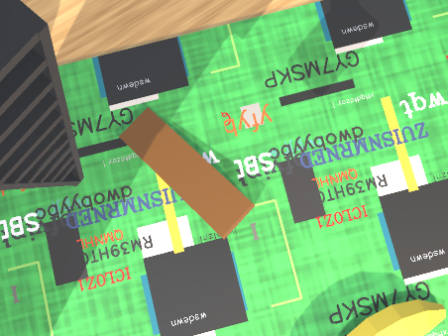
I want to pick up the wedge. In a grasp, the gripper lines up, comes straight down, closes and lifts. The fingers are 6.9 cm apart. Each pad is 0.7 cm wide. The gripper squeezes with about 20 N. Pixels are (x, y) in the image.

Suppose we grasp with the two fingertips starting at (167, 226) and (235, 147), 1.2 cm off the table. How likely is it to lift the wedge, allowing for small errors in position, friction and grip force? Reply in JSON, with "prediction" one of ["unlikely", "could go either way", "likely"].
{"prediction": "likely"}
